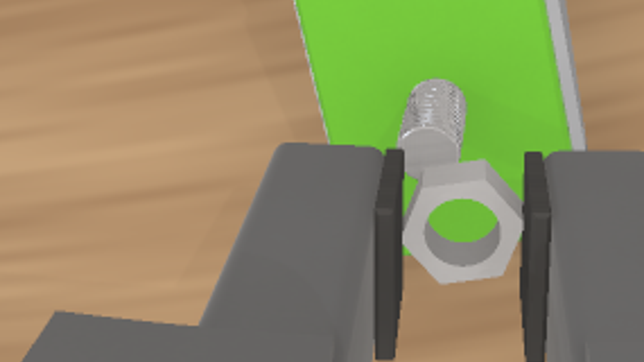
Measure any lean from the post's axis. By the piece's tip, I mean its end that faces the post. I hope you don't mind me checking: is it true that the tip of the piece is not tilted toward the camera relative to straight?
Yes
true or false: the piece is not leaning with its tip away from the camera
false
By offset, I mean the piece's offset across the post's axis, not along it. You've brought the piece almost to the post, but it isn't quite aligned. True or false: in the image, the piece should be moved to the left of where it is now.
True
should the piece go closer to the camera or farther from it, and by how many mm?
closer to the camera, 6 mm
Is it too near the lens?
No
